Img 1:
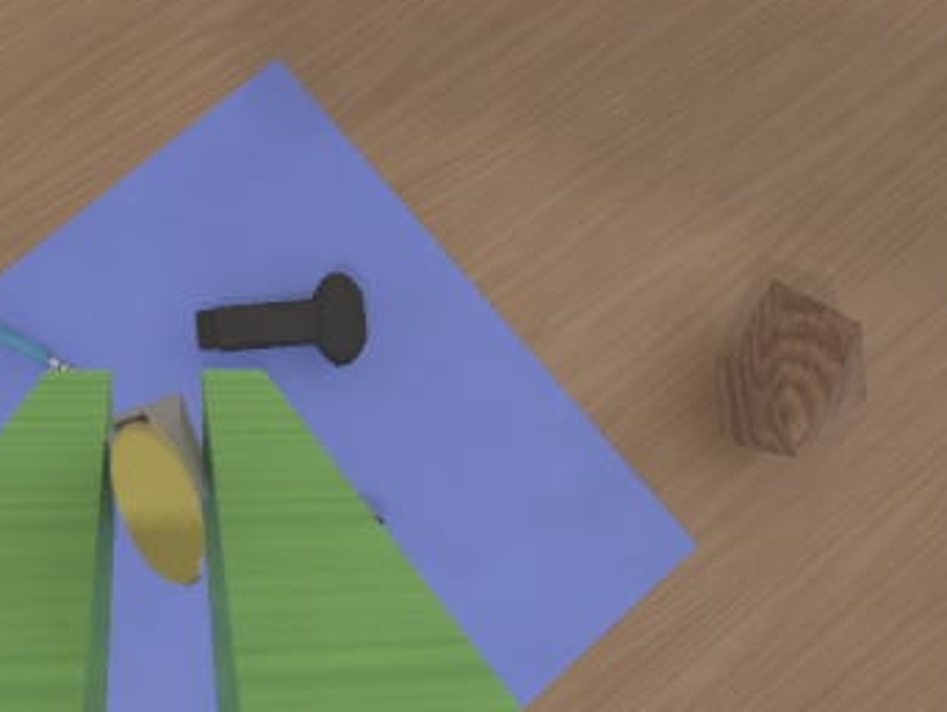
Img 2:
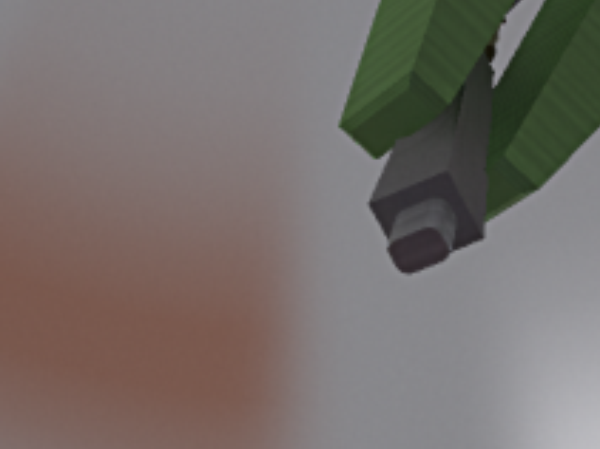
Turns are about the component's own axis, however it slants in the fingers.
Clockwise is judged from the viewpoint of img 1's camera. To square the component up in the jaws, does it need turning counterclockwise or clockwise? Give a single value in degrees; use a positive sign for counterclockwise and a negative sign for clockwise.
-19

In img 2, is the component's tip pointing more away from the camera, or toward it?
Toward
